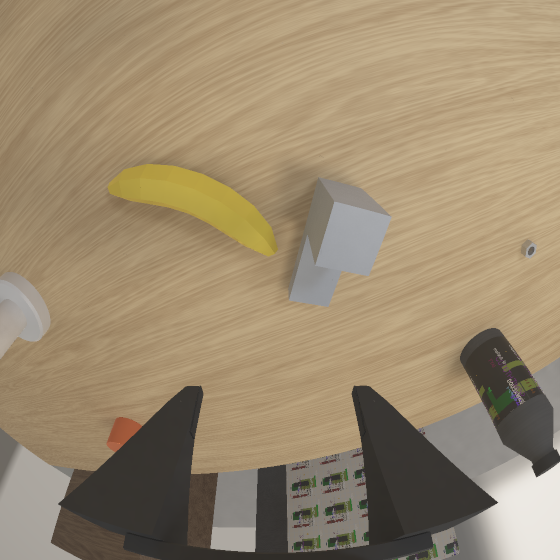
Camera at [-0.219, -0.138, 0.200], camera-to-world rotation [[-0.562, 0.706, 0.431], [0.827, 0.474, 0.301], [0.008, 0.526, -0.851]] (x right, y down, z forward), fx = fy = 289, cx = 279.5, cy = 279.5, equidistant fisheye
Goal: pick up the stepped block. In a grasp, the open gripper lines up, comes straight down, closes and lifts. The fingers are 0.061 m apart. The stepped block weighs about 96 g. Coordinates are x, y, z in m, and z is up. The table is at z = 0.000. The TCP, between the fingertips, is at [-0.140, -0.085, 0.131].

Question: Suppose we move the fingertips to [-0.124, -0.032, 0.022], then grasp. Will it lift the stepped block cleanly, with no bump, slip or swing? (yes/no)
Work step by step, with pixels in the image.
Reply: Open fingertips: [283, 310] and [359, 309]
Their height above the table: 0.022 m
Way in: clear.
Between the pads: nothing. They close 0.006 m short of it.
Answer: no
